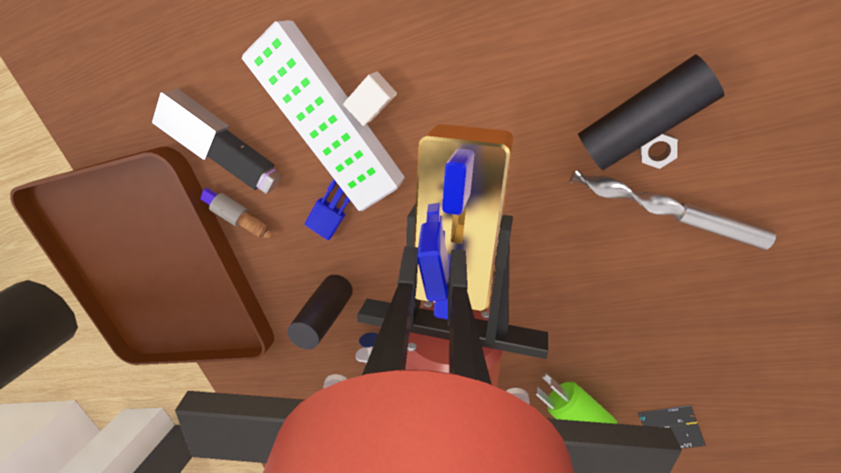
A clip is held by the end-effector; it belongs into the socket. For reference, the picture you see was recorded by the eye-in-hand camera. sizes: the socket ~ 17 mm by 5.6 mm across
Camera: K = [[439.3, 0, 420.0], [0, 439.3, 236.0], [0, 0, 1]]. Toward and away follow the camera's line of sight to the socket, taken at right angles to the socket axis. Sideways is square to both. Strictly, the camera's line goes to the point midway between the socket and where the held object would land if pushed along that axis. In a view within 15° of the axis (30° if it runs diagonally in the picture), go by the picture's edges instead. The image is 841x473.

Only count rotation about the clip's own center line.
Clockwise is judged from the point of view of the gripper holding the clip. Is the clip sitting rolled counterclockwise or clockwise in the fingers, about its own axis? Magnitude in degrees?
Counterclockwise, 13.2°
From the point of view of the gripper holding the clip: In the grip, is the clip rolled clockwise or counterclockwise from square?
Counterclockwise
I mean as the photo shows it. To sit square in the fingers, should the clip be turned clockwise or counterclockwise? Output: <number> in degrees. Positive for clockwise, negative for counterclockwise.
13.2
